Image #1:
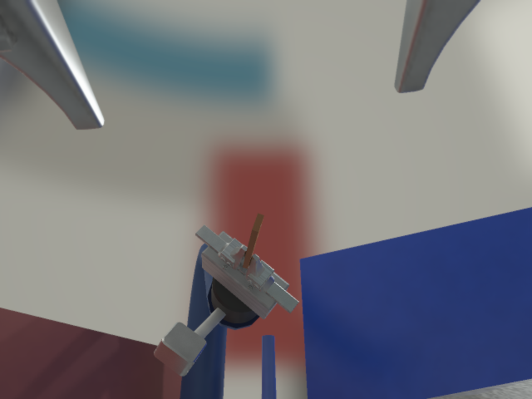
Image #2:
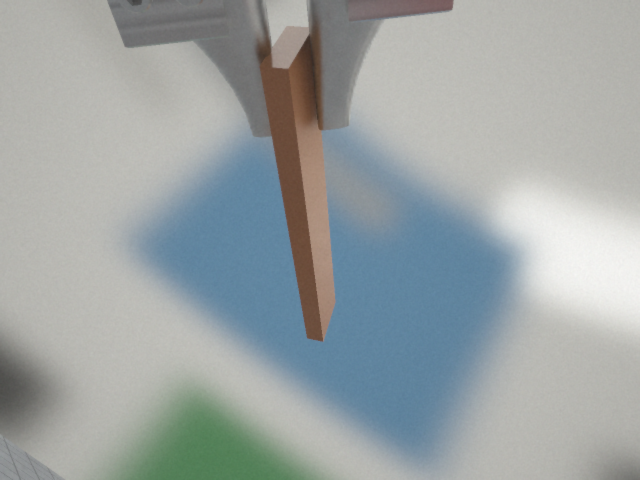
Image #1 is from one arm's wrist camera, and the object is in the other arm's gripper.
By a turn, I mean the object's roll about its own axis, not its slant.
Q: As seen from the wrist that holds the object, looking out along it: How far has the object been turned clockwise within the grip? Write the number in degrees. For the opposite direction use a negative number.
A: +21
